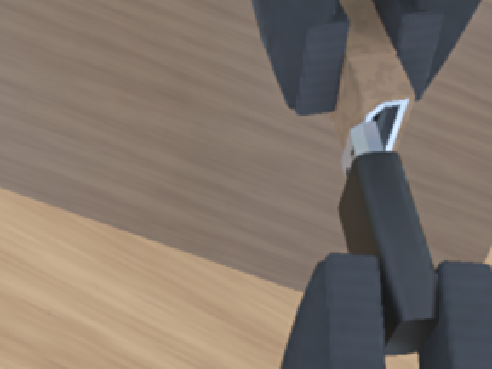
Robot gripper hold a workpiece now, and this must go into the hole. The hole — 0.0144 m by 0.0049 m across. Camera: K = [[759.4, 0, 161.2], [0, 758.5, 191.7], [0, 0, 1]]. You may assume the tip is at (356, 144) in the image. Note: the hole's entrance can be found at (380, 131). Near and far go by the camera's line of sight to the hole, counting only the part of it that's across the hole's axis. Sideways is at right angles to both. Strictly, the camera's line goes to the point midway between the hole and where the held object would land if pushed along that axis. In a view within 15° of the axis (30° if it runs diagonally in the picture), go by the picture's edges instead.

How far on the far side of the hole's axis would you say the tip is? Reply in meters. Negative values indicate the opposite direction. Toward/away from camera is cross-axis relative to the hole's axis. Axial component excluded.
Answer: 0.0001
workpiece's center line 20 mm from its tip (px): (380, 231)
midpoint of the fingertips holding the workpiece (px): (396, 286)
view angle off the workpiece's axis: 55°
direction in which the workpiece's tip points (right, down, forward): [-0.07, -0.83, 0.56]
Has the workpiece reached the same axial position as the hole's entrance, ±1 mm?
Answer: yes
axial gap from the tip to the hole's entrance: 0.0008 m
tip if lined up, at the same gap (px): (381, 134)
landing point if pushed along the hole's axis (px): (355, 141)
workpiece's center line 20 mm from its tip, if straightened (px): (388, 228)
